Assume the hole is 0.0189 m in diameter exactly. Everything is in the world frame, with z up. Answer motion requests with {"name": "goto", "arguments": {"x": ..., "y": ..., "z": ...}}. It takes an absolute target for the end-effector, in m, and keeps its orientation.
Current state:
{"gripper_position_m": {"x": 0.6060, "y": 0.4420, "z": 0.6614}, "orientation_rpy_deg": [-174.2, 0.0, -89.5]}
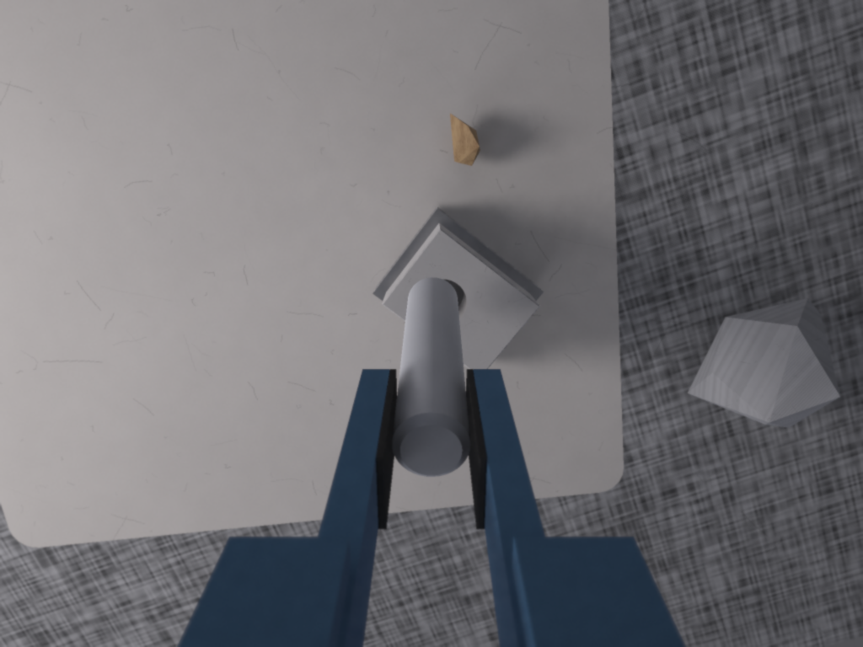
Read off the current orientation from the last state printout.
[-174.2, 0.0, -89.5]
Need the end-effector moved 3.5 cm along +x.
{"name": "goto", "arguments": {"x": 0.6410, "y": 0.4420, "z": 0.6614}}
